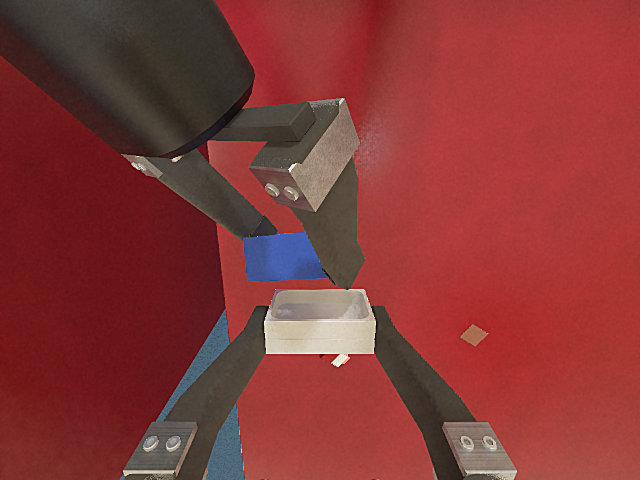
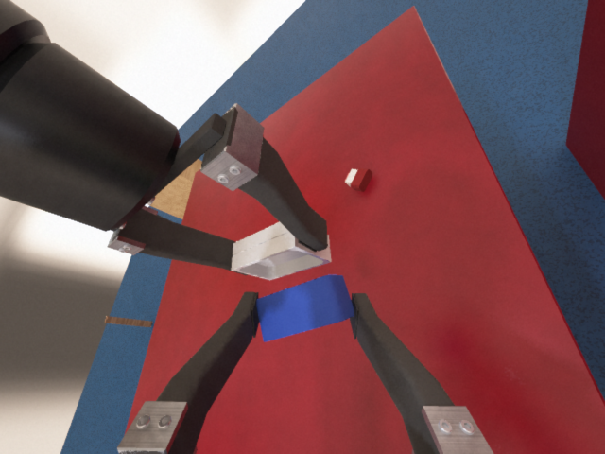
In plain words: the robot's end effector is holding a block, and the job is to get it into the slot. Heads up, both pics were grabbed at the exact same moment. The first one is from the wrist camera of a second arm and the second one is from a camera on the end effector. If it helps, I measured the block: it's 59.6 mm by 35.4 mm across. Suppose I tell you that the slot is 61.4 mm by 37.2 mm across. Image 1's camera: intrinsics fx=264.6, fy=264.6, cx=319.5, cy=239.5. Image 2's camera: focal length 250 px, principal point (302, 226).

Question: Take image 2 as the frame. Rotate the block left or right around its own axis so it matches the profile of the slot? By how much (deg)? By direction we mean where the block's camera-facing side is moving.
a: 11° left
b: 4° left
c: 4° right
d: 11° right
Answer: a

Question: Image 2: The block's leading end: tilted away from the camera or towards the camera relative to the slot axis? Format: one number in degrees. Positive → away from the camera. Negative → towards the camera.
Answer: -7

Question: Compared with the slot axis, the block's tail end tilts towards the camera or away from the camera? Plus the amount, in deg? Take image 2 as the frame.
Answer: away, 7°

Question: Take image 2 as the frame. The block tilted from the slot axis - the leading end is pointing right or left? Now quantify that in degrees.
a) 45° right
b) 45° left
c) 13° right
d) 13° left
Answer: d

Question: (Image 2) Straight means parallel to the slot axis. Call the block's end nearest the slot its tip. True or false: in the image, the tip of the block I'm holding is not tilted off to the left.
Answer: False

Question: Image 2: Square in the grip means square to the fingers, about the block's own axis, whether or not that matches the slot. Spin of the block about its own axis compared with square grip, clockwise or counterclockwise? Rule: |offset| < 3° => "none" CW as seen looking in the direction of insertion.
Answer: counterclockwise

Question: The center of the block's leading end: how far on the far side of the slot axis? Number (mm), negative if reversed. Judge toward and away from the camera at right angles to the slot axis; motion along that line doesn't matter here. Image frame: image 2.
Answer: -6.8

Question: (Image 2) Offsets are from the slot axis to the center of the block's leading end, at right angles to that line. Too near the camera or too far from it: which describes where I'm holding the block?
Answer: Too near the camera.
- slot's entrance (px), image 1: (319, 303)
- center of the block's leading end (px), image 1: (297, 274)
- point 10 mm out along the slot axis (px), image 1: (319, 289)
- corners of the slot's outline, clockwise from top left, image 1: (278, 290), (361, 290), (371, 319), (268, 319)
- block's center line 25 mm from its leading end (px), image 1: (293, 237)
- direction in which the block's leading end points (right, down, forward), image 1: [0.09, 1.00, 0.04]
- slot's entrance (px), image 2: (280, 266)
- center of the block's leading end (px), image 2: (299, 287)
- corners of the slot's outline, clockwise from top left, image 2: (235, 270), (294, 248), (326, 262), (269, 279)
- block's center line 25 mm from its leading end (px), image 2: (309, 323)
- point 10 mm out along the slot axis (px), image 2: (280, 279)
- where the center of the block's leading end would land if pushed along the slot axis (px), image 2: (298, 263)
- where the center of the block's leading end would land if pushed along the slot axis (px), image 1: (298, 299)
